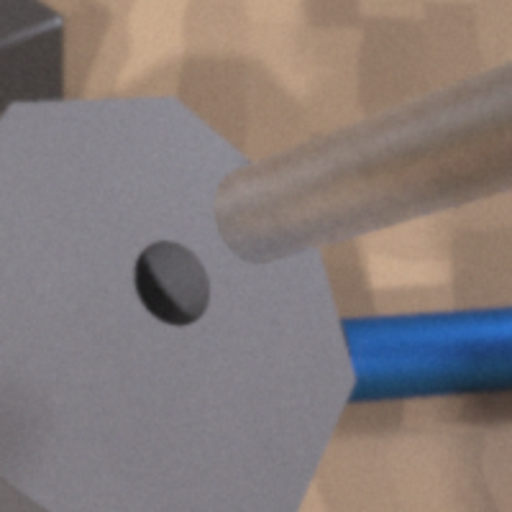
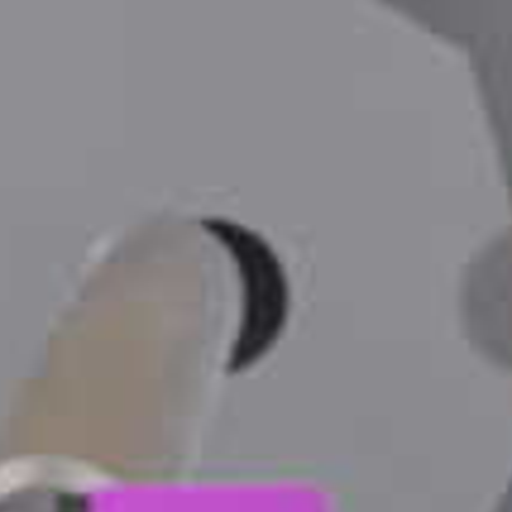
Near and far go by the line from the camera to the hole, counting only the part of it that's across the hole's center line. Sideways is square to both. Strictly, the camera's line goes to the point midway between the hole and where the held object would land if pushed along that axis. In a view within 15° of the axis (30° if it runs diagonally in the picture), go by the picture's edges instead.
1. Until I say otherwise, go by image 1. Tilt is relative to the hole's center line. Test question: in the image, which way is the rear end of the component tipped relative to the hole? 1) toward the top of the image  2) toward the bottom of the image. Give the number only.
2
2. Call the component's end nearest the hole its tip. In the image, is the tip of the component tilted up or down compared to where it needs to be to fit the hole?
up
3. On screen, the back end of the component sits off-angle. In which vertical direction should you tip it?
Up
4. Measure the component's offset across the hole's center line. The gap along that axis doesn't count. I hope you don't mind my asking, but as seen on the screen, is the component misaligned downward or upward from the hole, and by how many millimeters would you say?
Upward, 2 mm
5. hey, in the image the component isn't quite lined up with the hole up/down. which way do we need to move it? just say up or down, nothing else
down
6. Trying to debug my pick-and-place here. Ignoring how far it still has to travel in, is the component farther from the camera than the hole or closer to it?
Closer
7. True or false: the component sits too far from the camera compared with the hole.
False
